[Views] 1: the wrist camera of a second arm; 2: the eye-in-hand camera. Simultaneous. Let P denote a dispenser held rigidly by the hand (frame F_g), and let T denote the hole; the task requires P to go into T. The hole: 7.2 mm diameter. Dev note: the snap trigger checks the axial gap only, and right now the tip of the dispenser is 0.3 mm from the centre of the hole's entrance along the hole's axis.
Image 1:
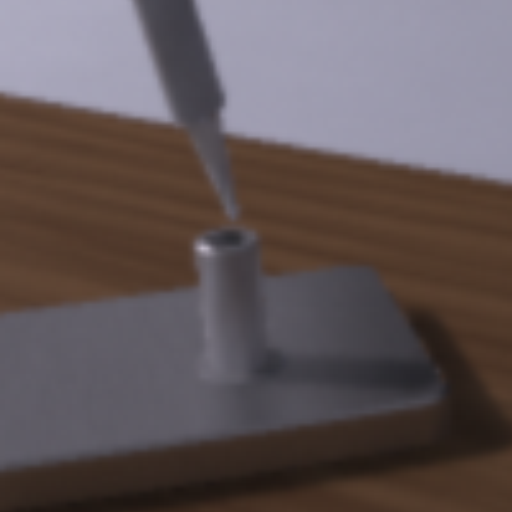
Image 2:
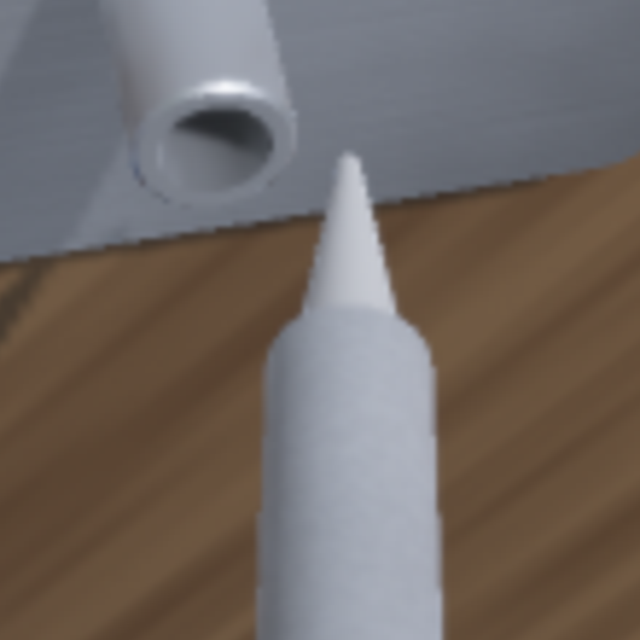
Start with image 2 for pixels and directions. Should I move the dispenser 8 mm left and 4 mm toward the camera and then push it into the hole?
No. Tilt the dispenser's rear end 8° right and 14° away from the camera, pivoting on its leading end. Then make that move, and guide it straight in.
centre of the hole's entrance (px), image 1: (227, 238)
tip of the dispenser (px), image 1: (235, 217)
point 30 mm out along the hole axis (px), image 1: (209, 62)
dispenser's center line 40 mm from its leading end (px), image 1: (166, 11)
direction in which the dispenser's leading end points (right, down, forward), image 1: [0.20, 0.86, 0.48]
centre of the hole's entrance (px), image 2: (215, 150)
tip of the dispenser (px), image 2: (348, 163)
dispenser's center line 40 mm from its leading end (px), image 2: (348, 578)
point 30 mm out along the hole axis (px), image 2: (298, 523)
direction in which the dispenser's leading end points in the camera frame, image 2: [0.00, -0.57, 0.82]
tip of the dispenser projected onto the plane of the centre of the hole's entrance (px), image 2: (347, 160)
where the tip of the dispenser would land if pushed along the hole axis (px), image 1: (235, 219)
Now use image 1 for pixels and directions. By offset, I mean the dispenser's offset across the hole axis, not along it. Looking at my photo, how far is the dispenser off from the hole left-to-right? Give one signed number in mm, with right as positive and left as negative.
+2 mm
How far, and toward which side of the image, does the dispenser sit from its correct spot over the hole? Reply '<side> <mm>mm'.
right 2mm
